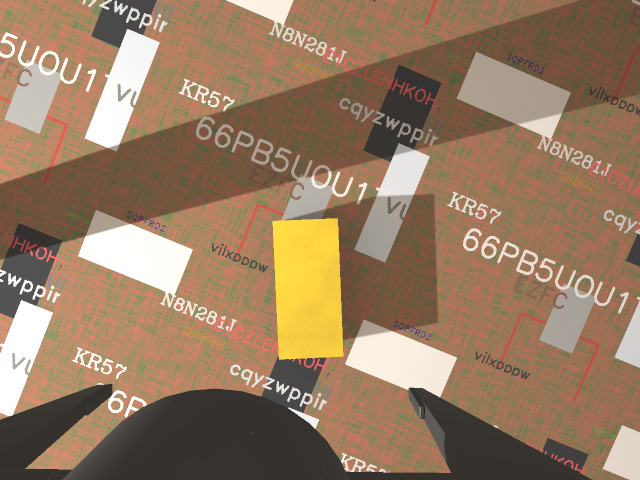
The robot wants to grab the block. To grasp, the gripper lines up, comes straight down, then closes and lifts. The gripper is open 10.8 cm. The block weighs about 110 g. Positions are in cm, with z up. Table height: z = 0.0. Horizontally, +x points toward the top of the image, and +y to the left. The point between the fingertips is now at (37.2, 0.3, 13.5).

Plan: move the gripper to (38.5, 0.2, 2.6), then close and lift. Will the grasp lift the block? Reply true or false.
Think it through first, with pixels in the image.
Open fingertips: (204, 298) and (369, 300)
Their height above the table: 2.6 cm
Way in: clear.
The fingers overlap it by 0.7 cm from their tips.
Width at the pads: 4.0 cm
Once gripped, the pads press on it head-on.
Weight: about 110 g
Center of mass: (308, 285), 0.8 cm horizontally from the middle of where it's gripped
The pads can hold that.
Answer: true
